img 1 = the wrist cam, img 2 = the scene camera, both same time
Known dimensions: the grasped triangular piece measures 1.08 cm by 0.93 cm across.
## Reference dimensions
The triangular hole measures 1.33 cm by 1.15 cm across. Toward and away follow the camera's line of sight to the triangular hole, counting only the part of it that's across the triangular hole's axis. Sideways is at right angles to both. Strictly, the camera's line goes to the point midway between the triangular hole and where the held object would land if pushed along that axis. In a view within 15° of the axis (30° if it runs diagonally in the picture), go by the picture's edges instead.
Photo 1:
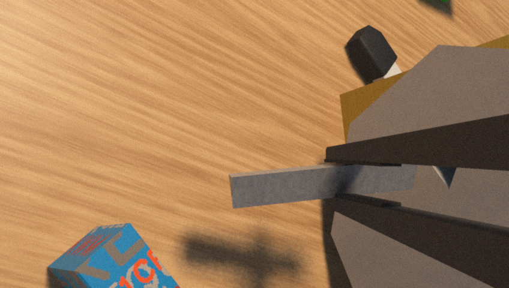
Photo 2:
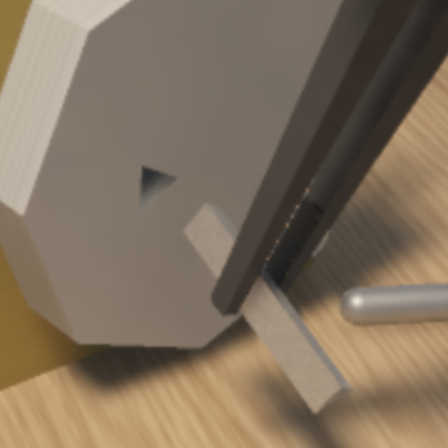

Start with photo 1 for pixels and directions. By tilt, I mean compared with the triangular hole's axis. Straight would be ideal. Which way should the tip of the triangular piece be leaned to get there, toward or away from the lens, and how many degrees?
Away from the lens, 28°

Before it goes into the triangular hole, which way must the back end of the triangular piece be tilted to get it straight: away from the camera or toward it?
The back end must be tilted 28° toward the camera.

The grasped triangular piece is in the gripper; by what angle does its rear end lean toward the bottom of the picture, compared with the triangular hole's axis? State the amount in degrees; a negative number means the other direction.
4

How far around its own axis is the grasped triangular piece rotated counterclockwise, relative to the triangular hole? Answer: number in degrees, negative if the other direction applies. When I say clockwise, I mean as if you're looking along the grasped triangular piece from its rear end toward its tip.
-10

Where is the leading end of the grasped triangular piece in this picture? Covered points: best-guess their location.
(410, 167)

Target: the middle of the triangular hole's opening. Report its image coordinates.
(445, 165)

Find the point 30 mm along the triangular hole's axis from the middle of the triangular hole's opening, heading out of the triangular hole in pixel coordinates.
(382, 166)

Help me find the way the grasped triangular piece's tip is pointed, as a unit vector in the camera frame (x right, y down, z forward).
[0.99, -0.09, 0.13]

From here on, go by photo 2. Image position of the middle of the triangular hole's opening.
(153, 186)

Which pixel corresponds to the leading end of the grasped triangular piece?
(203, 214)

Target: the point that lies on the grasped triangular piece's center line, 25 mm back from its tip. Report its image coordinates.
(264, 298)

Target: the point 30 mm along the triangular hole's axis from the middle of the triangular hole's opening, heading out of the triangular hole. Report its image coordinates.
(236, 237)

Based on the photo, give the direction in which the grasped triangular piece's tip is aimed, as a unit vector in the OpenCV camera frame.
[-0.52, -0.78, 0.35]

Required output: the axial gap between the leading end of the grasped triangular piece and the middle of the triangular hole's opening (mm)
17.8 mm

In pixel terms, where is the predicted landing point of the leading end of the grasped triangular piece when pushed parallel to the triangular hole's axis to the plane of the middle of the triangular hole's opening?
(155, 184)

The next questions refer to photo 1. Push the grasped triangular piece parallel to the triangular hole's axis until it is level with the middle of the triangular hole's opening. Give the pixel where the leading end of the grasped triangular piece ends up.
(446, 166)
